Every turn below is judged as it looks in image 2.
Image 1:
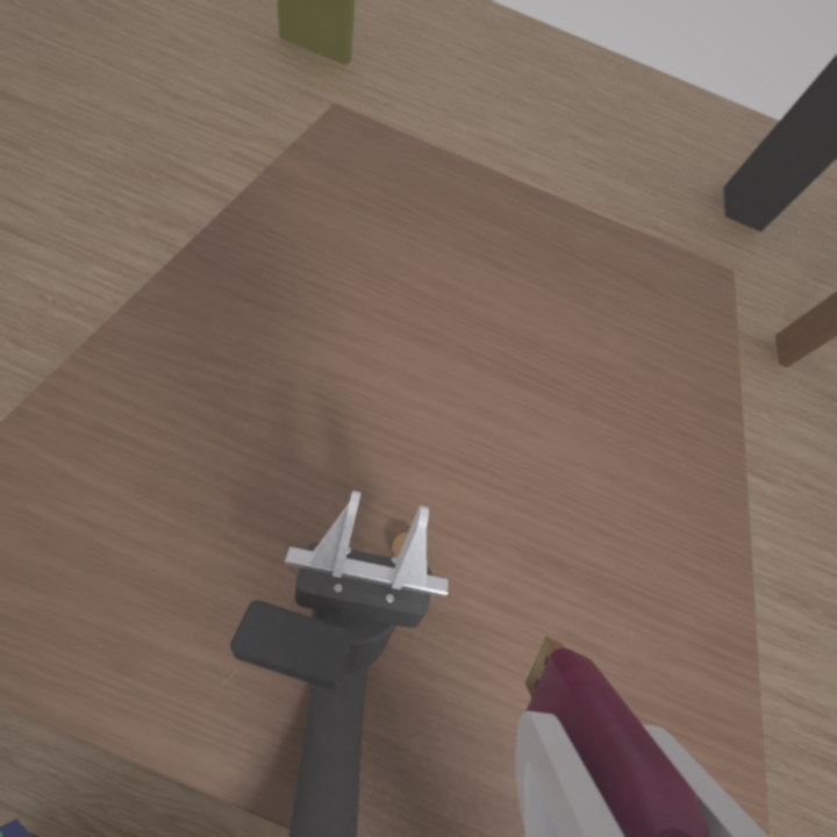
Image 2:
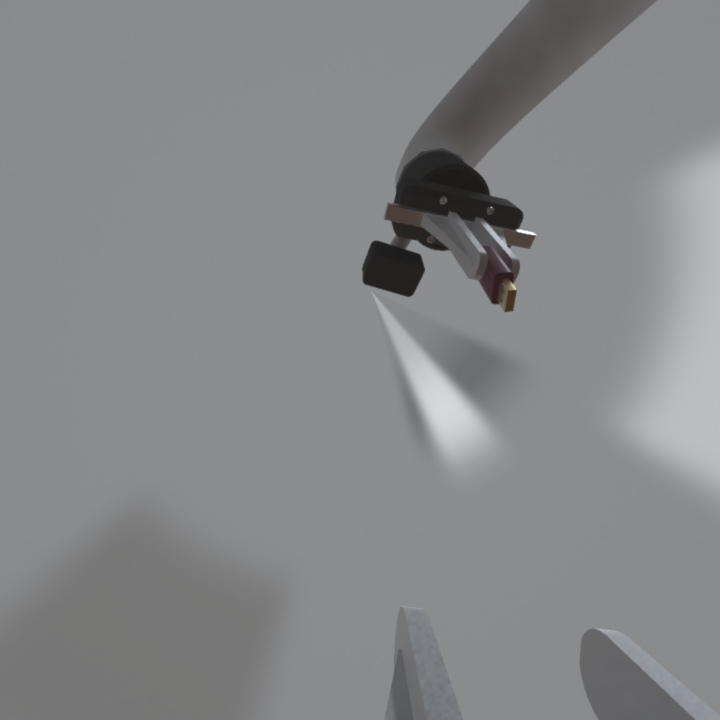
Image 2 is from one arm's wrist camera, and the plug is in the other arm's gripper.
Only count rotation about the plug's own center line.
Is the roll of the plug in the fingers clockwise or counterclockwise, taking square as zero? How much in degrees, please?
18° counterclockwise
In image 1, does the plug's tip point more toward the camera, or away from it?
Away
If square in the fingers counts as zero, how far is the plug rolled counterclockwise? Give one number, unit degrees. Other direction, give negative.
18
